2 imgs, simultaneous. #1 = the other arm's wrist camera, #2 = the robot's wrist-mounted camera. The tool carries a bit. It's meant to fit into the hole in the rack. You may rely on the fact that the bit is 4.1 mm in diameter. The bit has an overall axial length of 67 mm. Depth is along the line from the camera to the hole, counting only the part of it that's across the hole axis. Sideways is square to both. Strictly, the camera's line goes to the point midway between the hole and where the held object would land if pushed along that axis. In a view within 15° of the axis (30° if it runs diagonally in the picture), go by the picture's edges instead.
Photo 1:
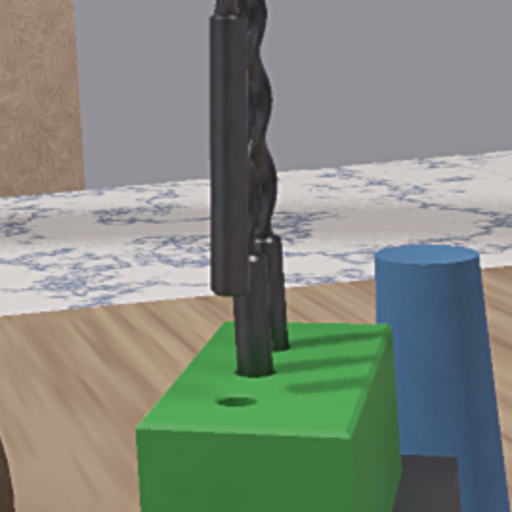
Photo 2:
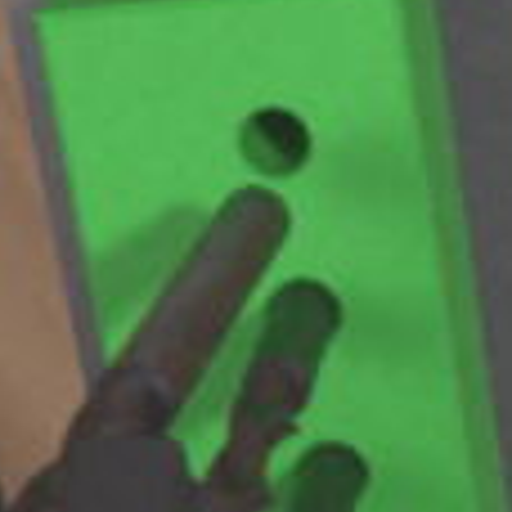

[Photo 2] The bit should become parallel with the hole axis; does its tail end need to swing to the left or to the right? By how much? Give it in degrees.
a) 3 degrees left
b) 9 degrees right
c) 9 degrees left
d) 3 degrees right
d
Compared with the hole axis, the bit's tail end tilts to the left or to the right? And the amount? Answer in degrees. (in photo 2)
3 degrees left
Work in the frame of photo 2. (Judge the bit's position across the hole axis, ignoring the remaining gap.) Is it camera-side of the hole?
No.
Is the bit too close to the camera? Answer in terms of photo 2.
No.
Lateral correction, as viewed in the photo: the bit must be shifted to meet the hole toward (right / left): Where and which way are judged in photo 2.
Left
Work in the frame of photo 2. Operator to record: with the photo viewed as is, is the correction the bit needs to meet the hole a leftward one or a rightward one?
Leftward
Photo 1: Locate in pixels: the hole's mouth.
(236, 400)
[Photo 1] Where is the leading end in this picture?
(229, 293)
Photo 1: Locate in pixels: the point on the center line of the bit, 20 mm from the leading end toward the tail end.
(228, 108)
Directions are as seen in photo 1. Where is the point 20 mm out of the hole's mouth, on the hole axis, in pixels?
(224, 212)
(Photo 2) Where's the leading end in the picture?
(257, 217)
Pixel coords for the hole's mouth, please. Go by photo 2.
(274, 144)
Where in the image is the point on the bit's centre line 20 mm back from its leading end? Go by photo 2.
(179, 335)
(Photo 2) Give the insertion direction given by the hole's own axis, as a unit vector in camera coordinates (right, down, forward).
[0.00, -0.43, 0.90]
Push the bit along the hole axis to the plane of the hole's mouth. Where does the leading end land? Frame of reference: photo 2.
(281, 161)
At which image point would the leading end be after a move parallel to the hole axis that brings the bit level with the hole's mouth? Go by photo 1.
(236, 396)
